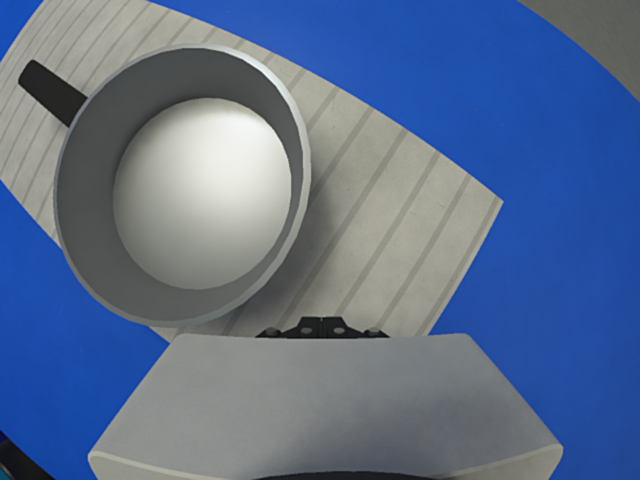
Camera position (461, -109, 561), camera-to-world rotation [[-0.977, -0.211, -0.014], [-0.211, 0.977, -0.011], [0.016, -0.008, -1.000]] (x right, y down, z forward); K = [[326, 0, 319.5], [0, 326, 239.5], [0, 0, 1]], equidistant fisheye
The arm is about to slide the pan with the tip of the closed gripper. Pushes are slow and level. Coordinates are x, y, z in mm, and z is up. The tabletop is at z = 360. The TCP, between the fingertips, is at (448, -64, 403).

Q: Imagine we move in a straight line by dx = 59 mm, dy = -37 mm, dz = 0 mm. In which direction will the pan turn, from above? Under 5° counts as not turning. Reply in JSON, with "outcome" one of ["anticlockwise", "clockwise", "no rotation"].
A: {"outcome": "no rotation"}
